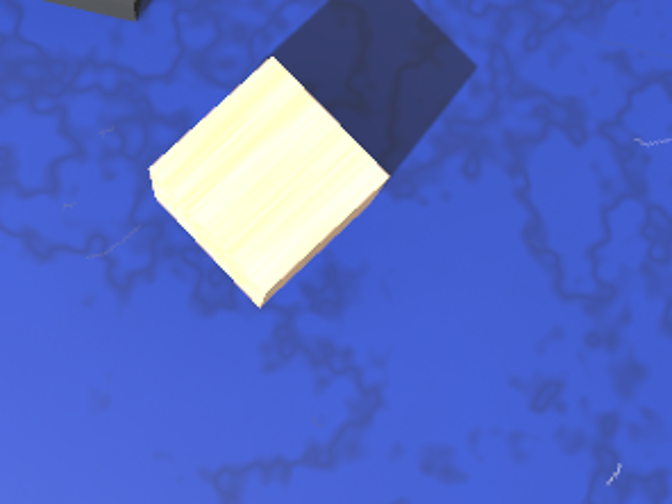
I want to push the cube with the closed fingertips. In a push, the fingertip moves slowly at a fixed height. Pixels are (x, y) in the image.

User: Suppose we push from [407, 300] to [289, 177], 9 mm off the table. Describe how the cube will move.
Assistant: It slides, and turns counterclockwise by about 40° (seen from above).
